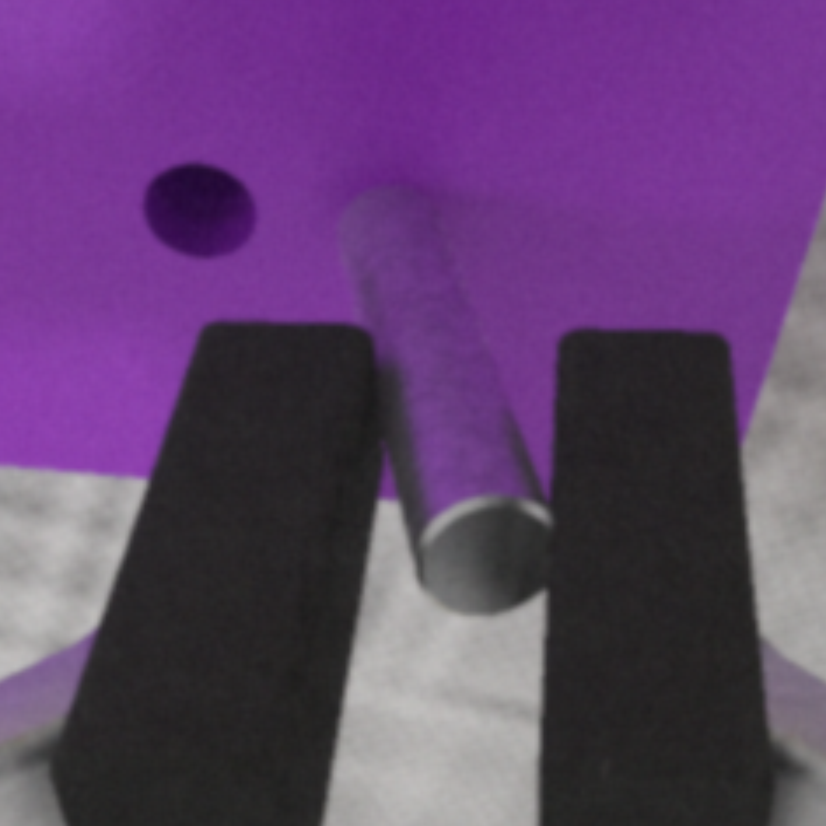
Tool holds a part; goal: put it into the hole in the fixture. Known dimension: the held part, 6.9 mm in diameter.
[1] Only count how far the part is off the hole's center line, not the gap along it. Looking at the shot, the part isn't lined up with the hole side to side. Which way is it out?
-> Right
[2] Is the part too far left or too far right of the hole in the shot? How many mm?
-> Right, 12.0 mm
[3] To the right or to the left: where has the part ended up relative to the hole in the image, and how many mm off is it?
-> To the right, 12.0 mm
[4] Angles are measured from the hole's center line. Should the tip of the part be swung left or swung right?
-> It should be swung right.
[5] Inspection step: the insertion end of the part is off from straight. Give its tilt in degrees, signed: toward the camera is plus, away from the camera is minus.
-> -9.7°
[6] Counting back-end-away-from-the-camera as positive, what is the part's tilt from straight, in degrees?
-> -9.7 degrees
